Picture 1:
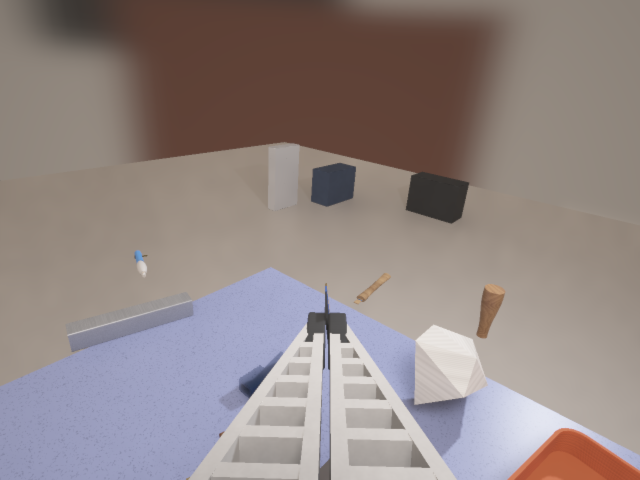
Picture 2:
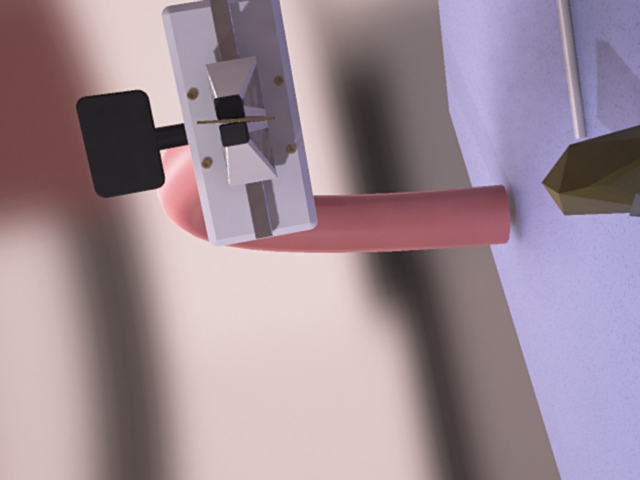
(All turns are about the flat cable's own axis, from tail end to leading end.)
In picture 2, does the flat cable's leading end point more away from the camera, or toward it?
Toward
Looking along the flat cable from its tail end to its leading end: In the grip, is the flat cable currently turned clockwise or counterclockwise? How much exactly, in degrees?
Counterclockwise, 6°
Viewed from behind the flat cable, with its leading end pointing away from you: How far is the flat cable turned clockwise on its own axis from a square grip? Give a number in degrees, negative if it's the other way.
-6
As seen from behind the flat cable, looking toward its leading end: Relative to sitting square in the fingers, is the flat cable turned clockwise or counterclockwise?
Counterclockwise
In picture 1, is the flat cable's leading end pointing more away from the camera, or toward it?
Away
